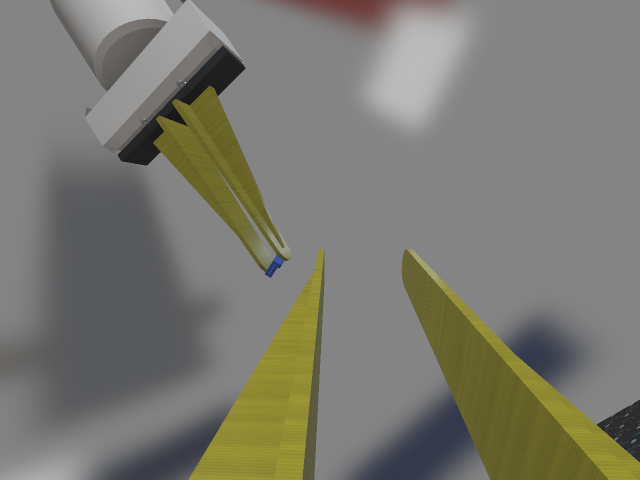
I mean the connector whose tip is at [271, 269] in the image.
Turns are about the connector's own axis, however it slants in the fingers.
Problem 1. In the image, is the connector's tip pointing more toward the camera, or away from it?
toward
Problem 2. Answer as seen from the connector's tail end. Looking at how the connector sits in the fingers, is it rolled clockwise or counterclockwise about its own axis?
clockwise
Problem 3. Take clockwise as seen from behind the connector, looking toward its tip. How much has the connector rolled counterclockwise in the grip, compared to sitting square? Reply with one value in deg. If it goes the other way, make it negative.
-19.7
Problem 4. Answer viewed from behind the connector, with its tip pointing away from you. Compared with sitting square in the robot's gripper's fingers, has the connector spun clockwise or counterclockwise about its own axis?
clockwise
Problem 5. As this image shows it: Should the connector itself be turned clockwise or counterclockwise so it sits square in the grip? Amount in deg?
clockwise, 19.7°
